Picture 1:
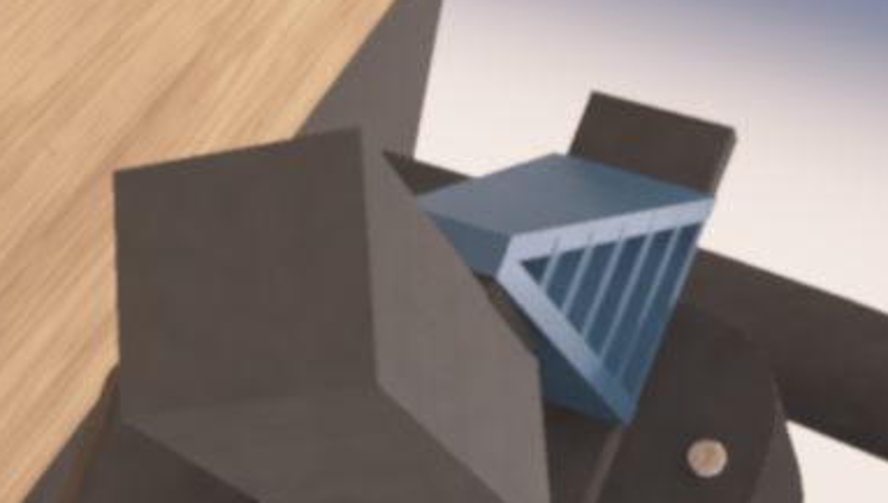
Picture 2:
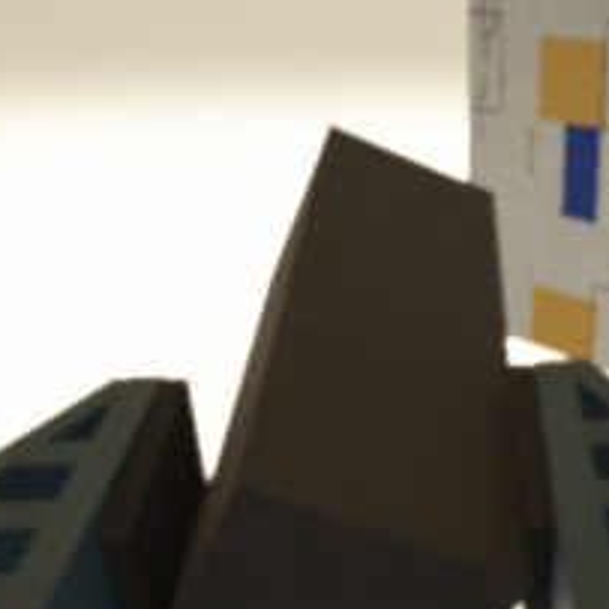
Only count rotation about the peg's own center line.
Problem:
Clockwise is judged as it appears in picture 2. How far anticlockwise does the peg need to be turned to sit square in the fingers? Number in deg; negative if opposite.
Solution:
26
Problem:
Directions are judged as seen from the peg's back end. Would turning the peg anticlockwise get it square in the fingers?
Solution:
Yes
